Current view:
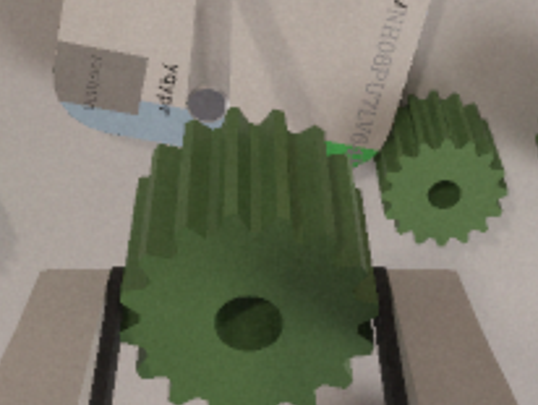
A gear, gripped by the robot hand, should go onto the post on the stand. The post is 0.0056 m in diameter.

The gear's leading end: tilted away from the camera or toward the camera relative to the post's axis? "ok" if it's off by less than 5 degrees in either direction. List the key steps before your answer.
If it were straight, the gear would be seen about 32° from end-on
It's seen about 32° from end-on
Its rear end leans 32 - 32 = 0°
=> ok
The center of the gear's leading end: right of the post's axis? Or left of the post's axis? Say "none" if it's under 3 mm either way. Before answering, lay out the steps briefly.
Leading end at (248, 206), post at (207, 105)
Gap along the axis ≈ 28.1 mm
Pushed straight on, it lands at (248, 88)
Its miss has a component of 40.4 px right
Scale that way ≈ 7.81 px/mm
Offset = 40.4 / 7.81 = 5.2 mm
=> right
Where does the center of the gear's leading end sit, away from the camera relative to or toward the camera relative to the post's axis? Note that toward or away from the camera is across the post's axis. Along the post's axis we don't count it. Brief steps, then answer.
Leading end at (248, 206), post at (207, 105)
Gap along the axis ≈ 28.1 mm
Pushed straight on, it lands at (248, 88)
Its miss has a component of 18.3 px toward the camera
Scale that way ≈ 6.94 px/mm
Offset = 18.3 / 6.94 = 2.6 mm
=> toward
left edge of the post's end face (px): (189, 104)
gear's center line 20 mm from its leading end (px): (248, 321)
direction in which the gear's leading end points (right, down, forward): [0.00, -0.49, 0.87]
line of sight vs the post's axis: 28 degrees
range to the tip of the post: 15.9 cm
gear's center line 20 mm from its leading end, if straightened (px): (248, 321)
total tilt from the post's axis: 0 degrees
